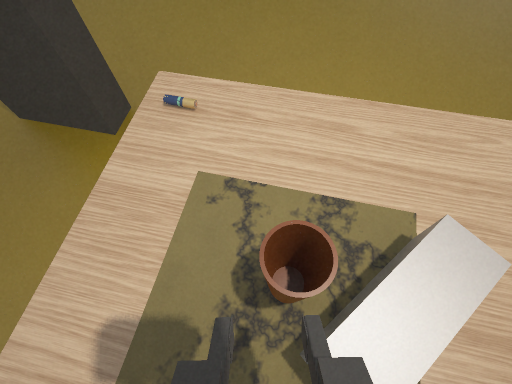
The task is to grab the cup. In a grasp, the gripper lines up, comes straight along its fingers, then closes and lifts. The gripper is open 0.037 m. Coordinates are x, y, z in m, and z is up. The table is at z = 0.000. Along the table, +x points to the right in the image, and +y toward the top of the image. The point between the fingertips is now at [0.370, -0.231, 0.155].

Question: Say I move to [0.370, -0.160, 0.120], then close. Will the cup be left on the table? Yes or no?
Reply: Yes

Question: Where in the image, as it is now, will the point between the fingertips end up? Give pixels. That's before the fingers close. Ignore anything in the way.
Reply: [266, 225]

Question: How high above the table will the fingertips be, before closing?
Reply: 0.120 m
